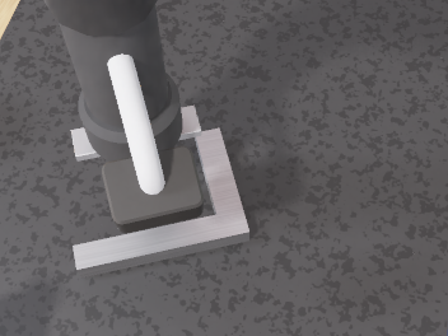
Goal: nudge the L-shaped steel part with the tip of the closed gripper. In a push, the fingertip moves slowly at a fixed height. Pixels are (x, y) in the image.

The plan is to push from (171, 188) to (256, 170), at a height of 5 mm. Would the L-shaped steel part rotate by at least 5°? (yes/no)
yes
